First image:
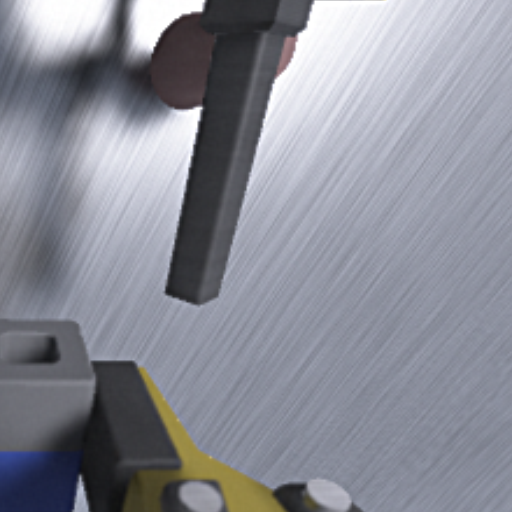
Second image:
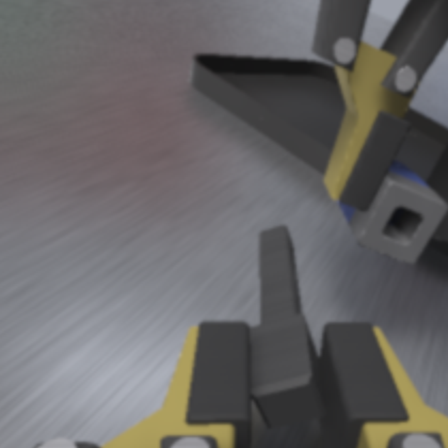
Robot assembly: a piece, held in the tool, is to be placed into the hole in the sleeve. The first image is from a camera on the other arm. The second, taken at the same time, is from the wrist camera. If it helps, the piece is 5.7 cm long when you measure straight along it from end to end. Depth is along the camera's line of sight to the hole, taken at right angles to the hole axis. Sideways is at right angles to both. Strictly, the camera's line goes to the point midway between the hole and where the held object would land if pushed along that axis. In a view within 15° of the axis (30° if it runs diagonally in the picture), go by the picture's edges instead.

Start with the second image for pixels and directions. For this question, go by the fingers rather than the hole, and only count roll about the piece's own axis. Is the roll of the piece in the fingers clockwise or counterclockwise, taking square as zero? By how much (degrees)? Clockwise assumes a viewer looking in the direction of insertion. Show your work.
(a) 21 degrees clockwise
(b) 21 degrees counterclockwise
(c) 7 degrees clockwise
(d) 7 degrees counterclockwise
Across its leading end, its midline runs from (262, 244) to (290, 236)
Square in the fingers, that would run from (261, 239) to (291, 240)
So it's rolled about 21° counterclockwise
=> b
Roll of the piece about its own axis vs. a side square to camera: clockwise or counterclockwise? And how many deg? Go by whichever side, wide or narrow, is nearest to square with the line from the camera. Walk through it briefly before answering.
Across its leading end, its midline runs from (262, 244) to (290, 236)
Square to the camera, that would run from (261, 241) to (291, 239)
So it's rolled about 14° counterclockwise
=> 14 degrees counterclockwise
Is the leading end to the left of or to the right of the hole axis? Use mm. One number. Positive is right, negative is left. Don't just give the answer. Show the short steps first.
Leading end at (276, 240), hole at (402, 226)
Gap along the axis ≈ 2.3 mm
Pushed straight in, it lands at (276, 236)
Its miss has a component of 120.6 px left
Scale that way ≈ 3.89 px/mm
Offset = 120.6 / 3.89 = 31.0 mm
=> -31.0
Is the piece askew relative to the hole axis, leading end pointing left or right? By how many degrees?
3 degrees right
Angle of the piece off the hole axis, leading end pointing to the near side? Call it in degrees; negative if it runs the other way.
3
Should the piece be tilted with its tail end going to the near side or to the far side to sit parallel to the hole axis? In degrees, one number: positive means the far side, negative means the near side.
-3
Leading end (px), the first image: (190, 295)
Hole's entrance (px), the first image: (29, 347)
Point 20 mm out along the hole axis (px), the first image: (38, 219)
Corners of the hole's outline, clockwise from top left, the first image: (0, 332), (53, 333), (60, 363), (1, 362)
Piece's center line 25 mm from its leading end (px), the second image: (280, 295)
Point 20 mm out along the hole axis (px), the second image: (427, 259)
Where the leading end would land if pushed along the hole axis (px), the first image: (187, 307)
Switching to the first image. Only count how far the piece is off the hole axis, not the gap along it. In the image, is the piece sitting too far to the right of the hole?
Yes
